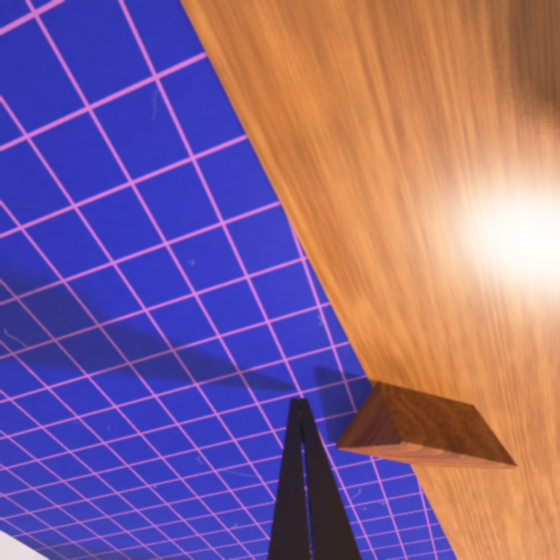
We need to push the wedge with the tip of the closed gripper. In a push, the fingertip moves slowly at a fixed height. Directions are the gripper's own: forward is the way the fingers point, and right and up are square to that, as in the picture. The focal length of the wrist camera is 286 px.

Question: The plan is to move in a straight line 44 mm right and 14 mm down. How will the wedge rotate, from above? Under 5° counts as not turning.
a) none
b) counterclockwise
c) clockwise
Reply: a

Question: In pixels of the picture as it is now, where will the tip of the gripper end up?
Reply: [382, 418]
